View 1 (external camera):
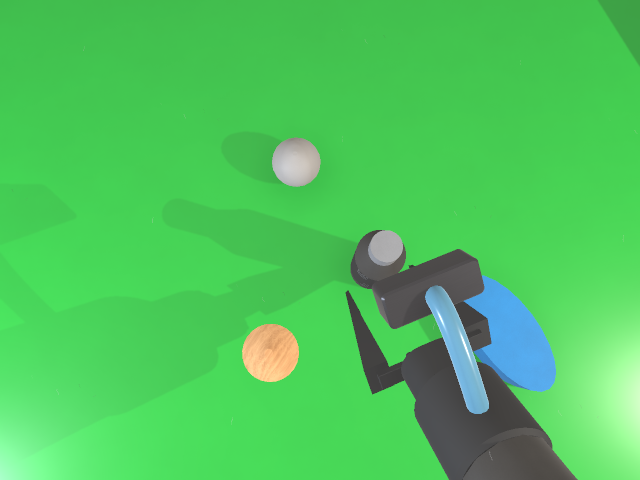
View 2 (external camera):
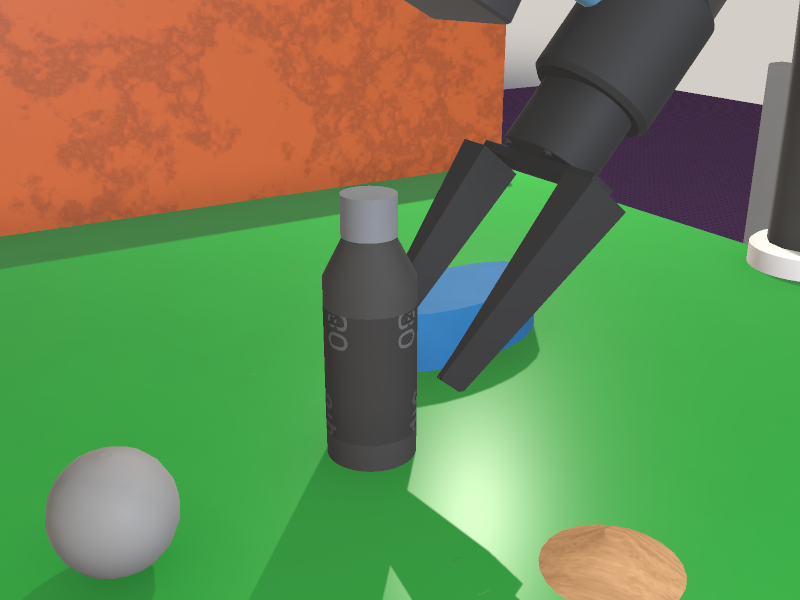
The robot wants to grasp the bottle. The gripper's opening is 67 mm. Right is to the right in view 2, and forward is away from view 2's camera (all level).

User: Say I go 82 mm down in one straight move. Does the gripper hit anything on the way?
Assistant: Yes
